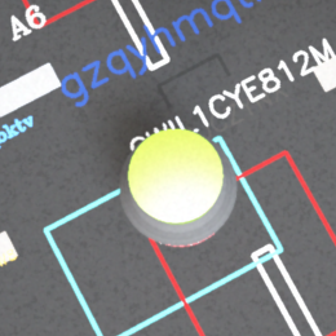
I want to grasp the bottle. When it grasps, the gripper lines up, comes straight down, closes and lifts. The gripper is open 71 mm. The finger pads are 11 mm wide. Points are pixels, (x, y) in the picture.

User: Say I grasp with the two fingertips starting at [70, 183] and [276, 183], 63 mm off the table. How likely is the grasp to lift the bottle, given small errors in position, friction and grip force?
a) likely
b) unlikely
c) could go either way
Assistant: a
